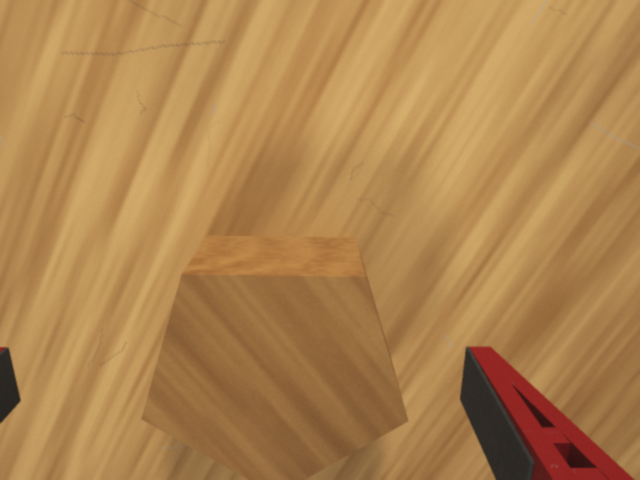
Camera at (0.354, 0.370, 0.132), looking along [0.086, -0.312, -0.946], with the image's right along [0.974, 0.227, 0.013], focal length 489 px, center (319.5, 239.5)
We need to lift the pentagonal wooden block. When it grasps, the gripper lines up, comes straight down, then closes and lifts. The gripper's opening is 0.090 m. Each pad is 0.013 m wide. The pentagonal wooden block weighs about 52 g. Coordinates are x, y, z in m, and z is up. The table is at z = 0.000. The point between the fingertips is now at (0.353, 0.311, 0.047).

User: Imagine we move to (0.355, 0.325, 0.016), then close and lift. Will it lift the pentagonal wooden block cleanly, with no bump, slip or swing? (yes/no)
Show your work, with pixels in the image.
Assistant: Open fingertips: (96, 257) and (452, 258)
Their height above the table: 0.016 m
Way in: clear.
The fingers overlap it by 0.012 m from their tips.
Width at the pads: 0.046 m
Once gripped, the pads press on it about 20° from head-on.
Weight: about 52 g
Center of mass: (278, 352), 0.028 m horizontally from the middle of where it's gripped
The pads can hold that.
Answer: yes
